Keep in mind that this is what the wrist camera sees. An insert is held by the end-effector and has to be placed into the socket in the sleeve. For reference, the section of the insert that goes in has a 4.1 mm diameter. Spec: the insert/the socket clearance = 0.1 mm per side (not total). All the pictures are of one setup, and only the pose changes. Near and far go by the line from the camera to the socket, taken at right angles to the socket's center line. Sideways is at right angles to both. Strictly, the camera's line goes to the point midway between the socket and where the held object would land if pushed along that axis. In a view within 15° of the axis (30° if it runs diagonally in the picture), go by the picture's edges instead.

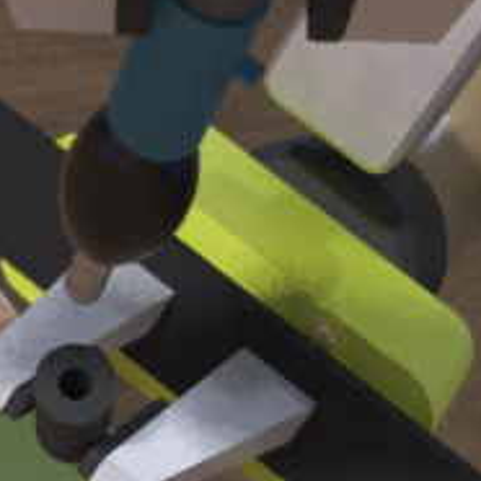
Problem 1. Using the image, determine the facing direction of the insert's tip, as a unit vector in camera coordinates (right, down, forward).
[-0.24, 0.32, 0.91]

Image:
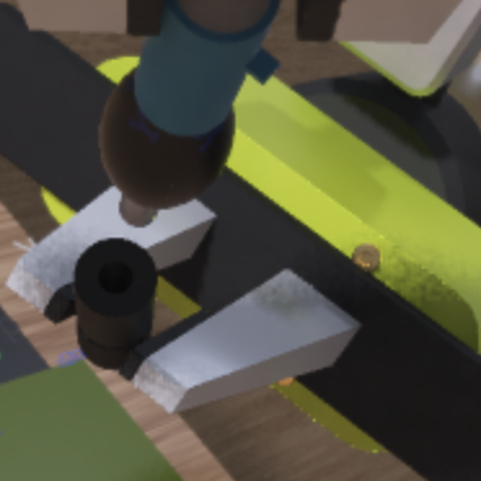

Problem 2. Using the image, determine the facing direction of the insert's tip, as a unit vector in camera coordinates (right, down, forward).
[-0.13, 0.12, 0.99]

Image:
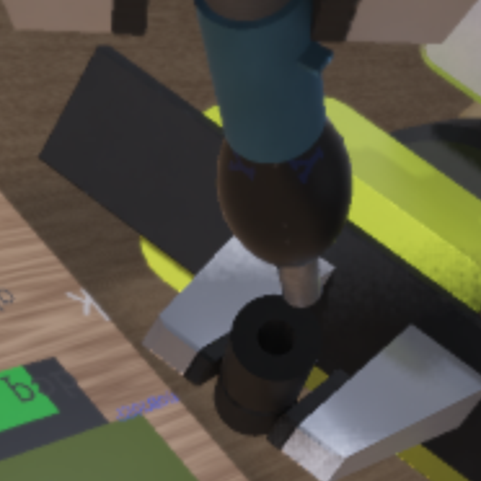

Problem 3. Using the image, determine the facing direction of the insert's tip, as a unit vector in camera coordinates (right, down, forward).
[0.20, 0.32, 0.93]

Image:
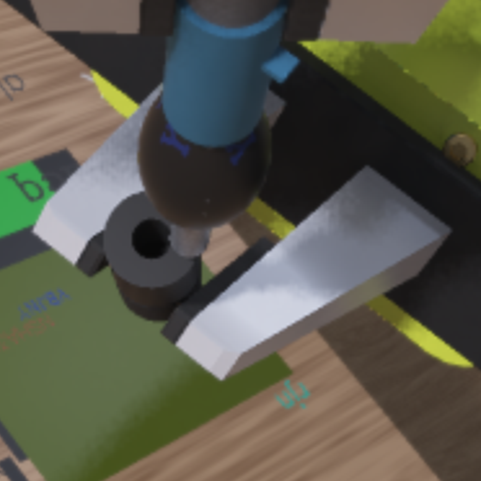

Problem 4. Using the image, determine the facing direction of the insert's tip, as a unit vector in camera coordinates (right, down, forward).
[-0.02, 0.19, 0.98]

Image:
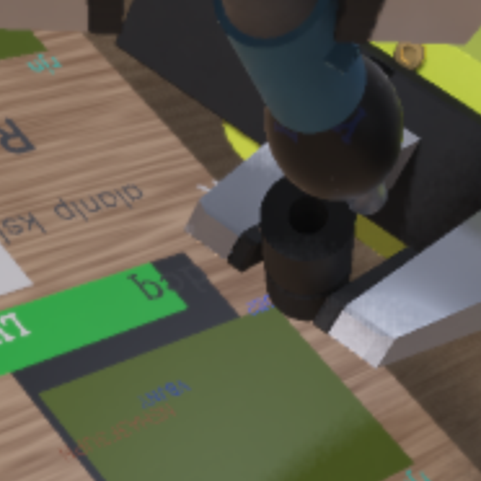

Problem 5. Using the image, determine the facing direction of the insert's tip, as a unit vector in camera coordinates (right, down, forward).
[0.32, 0.09, 0.94]

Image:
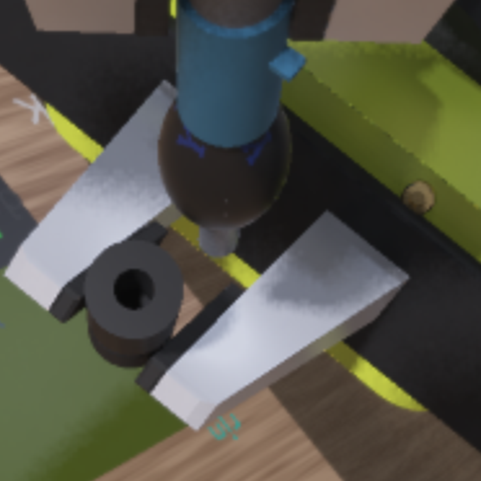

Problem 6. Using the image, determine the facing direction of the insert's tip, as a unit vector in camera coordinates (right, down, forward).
[0.04, 0.19, 0.98]

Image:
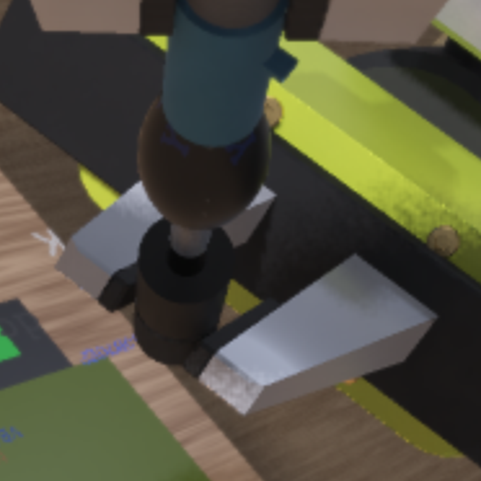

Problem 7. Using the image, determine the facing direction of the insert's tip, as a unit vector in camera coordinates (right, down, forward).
[-0.02, 0.19, 0.98]
